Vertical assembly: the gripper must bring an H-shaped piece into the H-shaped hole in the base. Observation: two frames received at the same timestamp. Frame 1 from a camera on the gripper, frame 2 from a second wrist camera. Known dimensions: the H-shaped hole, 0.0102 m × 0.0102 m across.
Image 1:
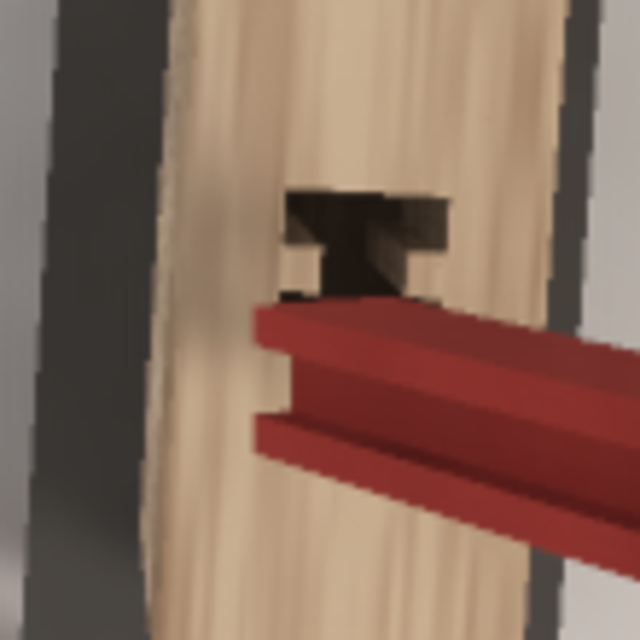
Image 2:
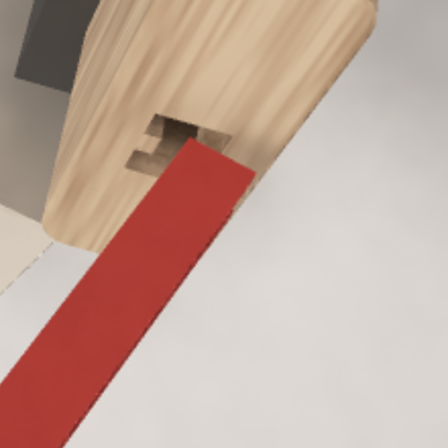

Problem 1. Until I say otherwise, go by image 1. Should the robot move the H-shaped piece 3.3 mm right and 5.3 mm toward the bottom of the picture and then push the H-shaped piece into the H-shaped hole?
No. That move goes the wrong way. Tilt the H-shaped piece's rear end 21° left, pivoting on its tip. Turn it 4° clockwise, as seen from its rear end. Shift the H-shaped piece 3.3 mm right and 5.3 mm toward the top of the picture. Then guide it straight in.
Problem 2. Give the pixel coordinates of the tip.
(320, 373)
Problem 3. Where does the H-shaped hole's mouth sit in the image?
(363, 272)
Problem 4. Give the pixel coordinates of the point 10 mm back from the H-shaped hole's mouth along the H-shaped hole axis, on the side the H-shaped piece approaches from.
(377, 287)
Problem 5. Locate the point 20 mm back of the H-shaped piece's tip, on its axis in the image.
(473, 415)
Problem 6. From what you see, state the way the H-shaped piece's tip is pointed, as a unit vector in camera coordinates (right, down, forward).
[-0.60, -0.08, 0.79]
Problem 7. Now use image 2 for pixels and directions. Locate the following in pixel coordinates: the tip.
(209, 179)
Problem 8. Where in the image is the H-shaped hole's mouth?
(176, 152)
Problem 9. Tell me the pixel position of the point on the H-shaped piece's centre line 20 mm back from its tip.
(129, 286)
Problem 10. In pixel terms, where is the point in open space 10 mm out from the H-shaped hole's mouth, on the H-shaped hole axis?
(165, 212)
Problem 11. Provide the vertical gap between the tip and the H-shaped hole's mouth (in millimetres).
8.4
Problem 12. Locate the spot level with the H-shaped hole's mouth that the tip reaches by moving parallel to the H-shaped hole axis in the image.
(218, 128)
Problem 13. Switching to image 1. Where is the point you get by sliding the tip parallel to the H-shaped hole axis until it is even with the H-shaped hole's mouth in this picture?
(311, 357)
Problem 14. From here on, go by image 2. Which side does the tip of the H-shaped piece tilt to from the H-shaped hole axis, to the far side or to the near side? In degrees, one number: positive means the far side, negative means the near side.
6
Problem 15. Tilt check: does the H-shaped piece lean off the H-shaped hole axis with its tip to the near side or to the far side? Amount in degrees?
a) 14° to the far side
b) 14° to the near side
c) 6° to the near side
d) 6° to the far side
d
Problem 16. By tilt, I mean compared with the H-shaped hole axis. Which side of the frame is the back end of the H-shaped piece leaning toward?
Left
